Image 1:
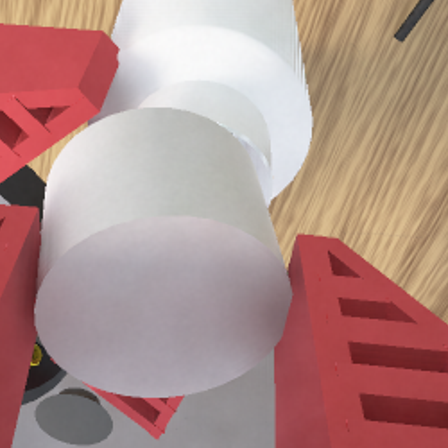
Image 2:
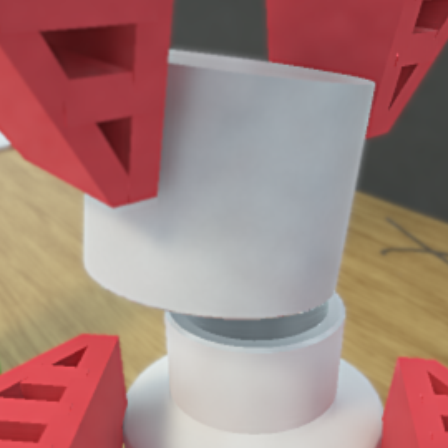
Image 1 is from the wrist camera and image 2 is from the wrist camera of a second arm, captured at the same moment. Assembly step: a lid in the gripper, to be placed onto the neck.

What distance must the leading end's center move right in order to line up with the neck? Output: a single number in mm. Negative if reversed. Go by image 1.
6.0
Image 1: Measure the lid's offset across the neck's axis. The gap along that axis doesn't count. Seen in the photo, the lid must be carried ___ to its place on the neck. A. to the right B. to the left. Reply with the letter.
A
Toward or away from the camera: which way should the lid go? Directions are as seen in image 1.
Away from the camera
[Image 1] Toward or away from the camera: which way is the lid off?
Toward the camera
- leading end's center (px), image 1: [152, 200]
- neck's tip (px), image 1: [194, 190]
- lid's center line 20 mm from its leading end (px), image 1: [162, 297]
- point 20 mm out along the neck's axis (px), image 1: [187, 278]
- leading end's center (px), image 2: [211, 269]
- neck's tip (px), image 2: [254, 302]
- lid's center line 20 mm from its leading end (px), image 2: [229, 96]
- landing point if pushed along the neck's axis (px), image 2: [212, 312]
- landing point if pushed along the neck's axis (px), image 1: [156, 177]
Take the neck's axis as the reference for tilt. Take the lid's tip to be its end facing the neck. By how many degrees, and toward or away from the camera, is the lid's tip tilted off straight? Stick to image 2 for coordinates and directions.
6 degrees, toward the camera.
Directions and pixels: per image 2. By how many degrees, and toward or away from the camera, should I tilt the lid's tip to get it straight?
6 degrees, away from the camera.
